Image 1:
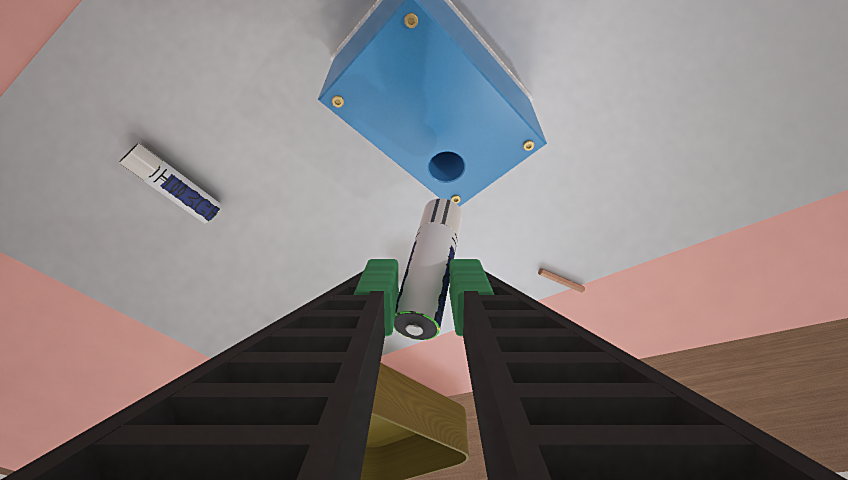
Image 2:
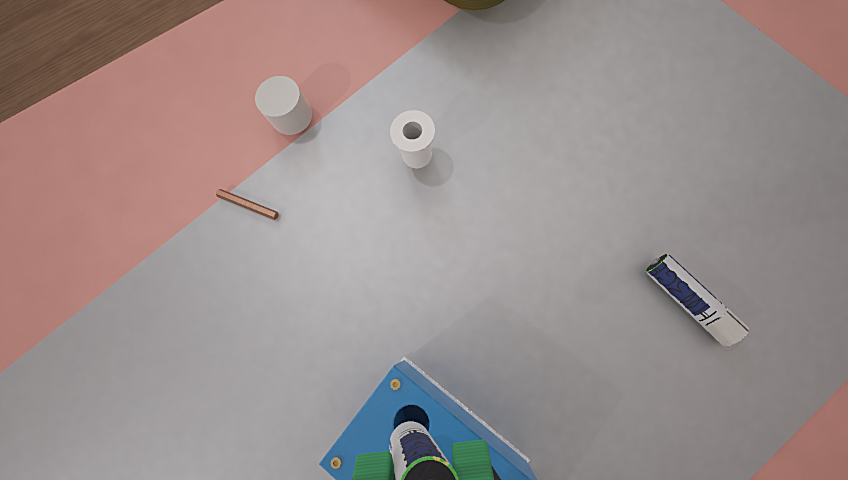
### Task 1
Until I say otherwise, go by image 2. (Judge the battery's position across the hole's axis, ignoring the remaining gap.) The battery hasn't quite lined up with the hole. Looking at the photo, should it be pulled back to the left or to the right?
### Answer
It should be pulled back to the left.
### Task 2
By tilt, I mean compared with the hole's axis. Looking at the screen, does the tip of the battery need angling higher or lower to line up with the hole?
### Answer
Higher
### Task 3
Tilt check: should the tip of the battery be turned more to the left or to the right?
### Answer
right
